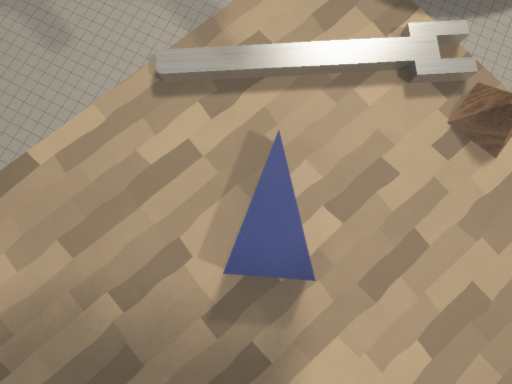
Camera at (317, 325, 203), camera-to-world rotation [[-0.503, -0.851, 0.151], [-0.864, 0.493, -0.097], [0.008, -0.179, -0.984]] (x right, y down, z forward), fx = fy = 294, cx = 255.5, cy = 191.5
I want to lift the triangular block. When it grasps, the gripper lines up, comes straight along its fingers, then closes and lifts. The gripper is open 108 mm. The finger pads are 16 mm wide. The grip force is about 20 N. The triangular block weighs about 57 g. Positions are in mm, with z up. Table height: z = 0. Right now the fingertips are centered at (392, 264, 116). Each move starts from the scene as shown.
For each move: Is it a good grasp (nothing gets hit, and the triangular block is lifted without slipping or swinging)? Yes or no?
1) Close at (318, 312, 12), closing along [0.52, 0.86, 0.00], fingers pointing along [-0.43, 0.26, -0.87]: Yes
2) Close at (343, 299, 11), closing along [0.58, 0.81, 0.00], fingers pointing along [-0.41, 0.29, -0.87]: Yes
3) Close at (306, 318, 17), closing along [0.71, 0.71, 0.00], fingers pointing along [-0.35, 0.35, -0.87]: Yes
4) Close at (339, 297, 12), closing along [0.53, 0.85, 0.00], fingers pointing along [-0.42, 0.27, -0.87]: Yes
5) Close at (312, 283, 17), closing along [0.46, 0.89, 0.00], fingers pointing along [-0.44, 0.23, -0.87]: Yes
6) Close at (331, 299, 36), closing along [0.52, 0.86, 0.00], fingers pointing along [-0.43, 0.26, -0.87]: No
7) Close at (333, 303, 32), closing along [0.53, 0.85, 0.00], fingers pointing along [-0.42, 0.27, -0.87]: No
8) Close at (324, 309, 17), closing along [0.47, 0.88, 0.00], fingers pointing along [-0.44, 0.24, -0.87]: Yes
